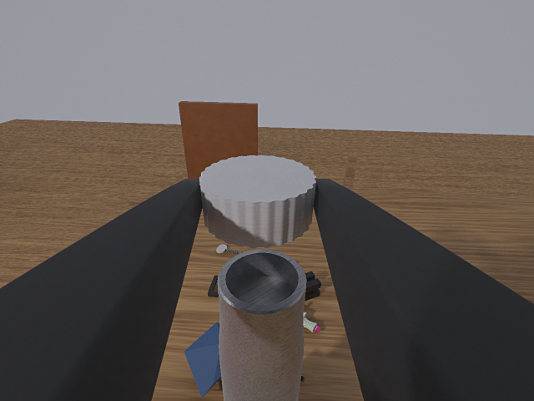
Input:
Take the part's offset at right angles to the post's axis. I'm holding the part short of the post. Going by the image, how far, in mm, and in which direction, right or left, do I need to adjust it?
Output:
1.5 mm, right

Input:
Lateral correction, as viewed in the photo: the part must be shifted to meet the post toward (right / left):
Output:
Right

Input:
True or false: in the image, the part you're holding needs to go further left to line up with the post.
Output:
False

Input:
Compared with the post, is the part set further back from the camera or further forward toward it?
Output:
Further back

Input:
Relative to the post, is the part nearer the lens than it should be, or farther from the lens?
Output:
Farther

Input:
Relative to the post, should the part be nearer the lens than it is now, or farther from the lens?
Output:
Nearer
